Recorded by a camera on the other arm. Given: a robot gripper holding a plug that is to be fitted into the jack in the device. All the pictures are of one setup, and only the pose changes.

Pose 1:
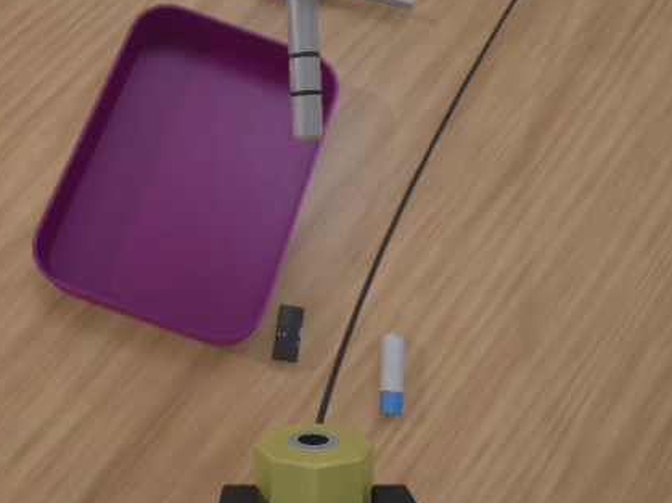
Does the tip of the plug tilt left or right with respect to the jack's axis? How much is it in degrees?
Right, 3°

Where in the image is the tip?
(308, 140)

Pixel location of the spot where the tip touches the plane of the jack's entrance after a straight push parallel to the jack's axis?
(309, 434)

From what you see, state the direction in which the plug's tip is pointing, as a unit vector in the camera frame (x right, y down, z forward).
[0.06, 0.98, 0.19]

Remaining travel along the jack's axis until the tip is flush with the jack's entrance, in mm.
63.8 mm

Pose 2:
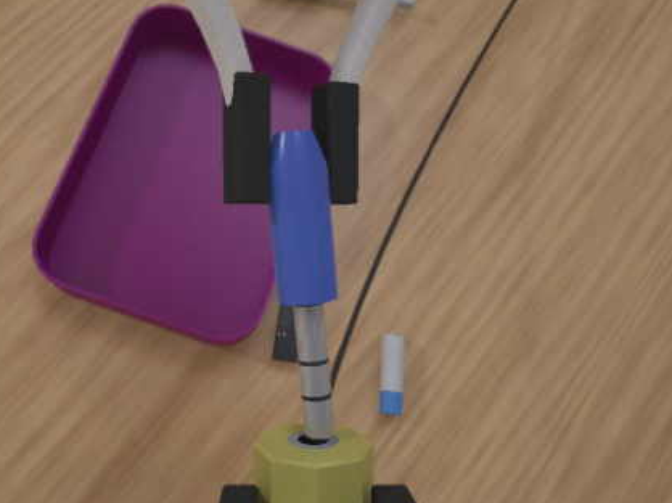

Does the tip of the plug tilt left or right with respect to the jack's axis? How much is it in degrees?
Right, 5°

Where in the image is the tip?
(320, 437)

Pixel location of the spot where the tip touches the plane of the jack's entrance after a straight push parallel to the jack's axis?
(320, 439)

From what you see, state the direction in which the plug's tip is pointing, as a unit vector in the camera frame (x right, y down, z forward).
[0.10, 0.99, 0.11]

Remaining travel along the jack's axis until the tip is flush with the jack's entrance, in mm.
0.5 mm

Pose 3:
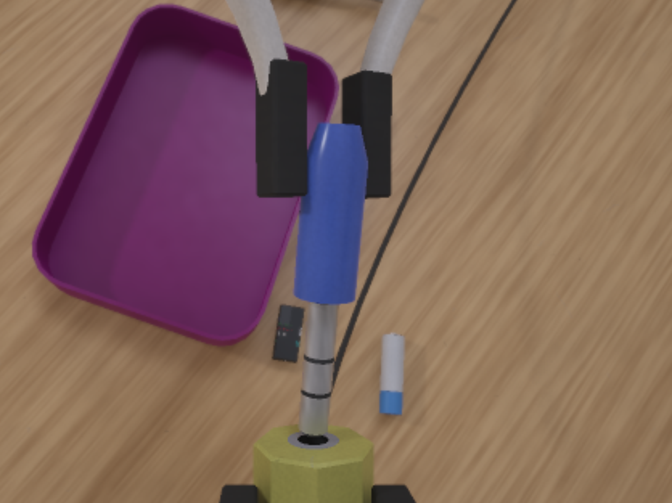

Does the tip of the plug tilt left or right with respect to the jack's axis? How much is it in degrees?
Left, 5°

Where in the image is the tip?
(312, 432)

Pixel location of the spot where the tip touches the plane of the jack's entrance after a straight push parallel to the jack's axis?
(312, 439)

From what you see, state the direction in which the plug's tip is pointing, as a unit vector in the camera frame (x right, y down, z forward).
[-0.06, 0.98, 0.19]

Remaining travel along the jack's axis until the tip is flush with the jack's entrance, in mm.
1.6 mm

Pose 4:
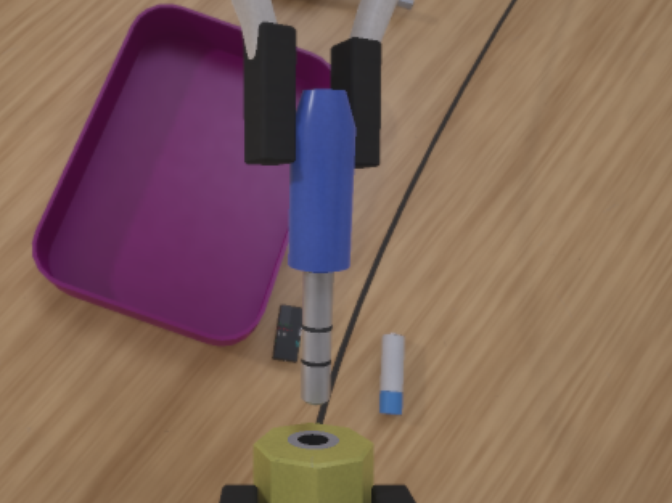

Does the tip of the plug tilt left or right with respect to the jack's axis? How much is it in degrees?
Left, 2°

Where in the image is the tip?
(314, 400)

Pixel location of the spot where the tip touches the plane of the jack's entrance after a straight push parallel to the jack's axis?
(315, 437)

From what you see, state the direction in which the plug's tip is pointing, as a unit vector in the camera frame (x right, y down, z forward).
[-0.01, 0.97, 0.23]

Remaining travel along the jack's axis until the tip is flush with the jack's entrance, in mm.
8.1 mm

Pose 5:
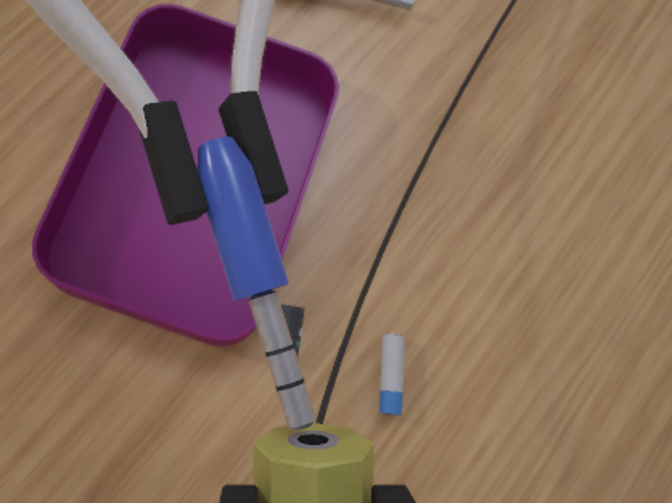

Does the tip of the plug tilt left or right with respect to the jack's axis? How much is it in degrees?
Right, 17°

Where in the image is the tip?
(303, 426)

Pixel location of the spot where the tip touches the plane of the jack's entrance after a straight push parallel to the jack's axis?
(303, 440)

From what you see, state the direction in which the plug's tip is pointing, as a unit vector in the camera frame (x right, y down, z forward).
[0.30, 0.95, -0.07]

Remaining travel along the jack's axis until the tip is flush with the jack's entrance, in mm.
2.9 mm

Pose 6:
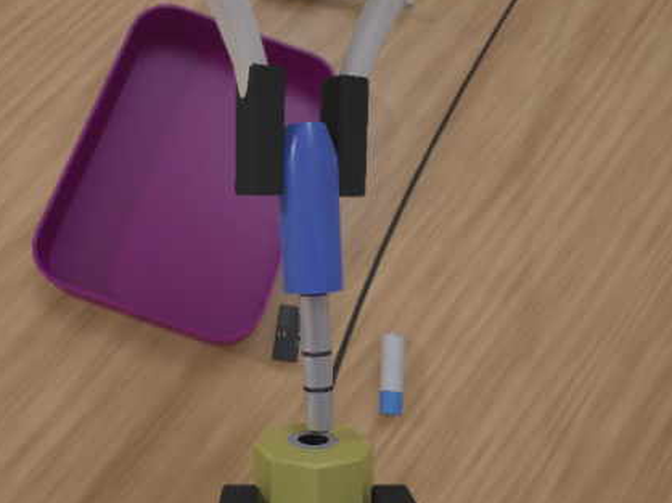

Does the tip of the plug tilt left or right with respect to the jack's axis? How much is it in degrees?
Right, 3°

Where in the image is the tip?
(320, 430)

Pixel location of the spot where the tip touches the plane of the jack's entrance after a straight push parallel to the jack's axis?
(320, 440)

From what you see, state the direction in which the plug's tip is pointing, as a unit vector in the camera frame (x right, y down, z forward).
[0.05, 1.00, 0.06]

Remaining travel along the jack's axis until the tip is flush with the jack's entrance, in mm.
2.2 mm

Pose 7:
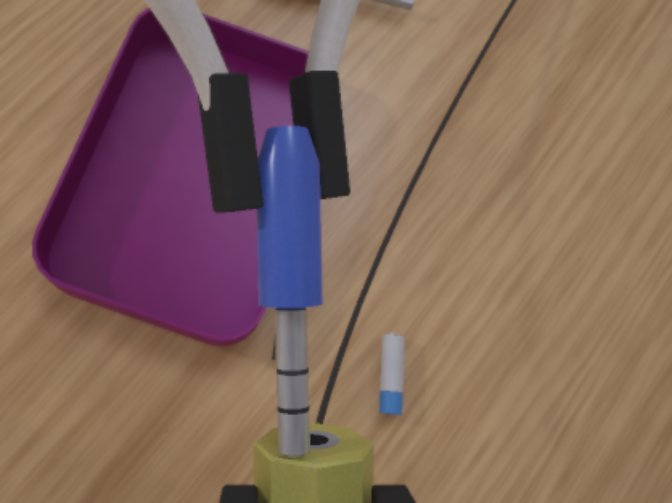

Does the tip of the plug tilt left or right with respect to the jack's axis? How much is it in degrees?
Right, 1°

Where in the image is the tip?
(294, 454)

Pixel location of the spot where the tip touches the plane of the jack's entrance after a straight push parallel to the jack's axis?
(294, 455)

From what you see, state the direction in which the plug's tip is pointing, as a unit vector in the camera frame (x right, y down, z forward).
[0.02, 1.00, 0.03]

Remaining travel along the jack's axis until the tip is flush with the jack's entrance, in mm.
0.2 mm

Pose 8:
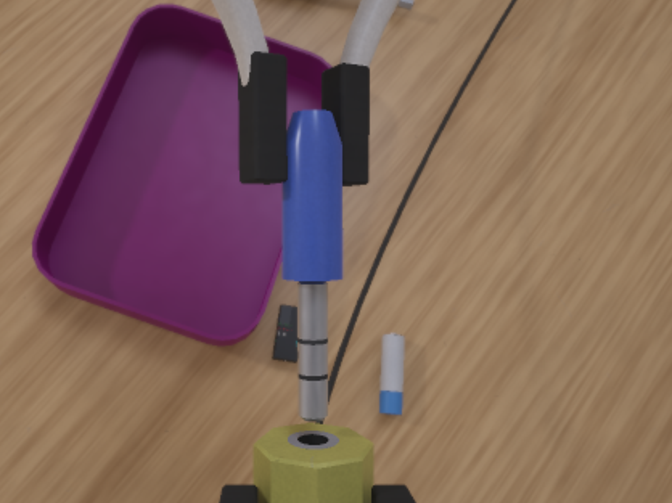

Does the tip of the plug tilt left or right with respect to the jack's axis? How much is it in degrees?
0°

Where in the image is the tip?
(313, 418)

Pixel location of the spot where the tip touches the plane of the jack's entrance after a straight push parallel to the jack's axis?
(313, 439)

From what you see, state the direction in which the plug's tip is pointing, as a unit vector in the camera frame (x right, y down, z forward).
[0.01, 1.00, 0.06]

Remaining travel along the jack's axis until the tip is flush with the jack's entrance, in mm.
4.6 mm
